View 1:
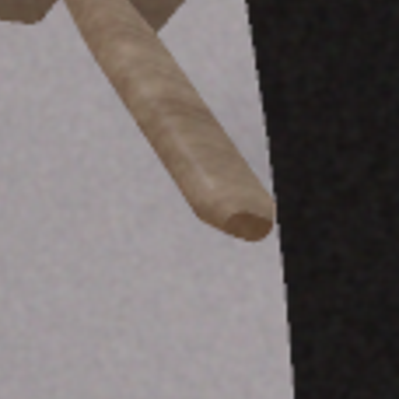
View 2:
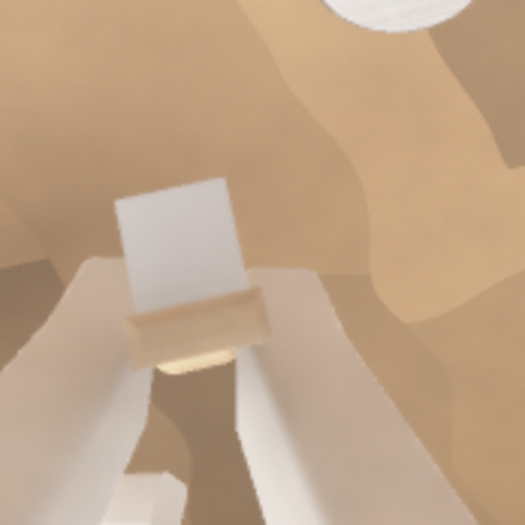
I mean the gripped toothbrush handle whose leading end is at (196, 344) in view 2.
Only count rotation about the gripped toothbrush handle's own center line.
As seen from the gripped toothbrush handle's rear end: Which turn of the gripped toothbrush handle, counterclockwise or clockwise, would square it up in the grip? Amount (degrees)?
15.5° clockwise

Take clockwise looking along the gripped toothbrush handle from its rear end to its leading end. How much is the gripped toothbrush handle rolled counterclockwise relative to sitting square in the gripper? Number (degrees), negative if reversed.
15.5

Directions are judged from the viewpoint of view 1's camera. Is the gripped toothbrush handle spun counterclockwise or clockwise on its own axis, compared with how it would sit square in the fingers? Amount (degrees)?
15.5° clockwise
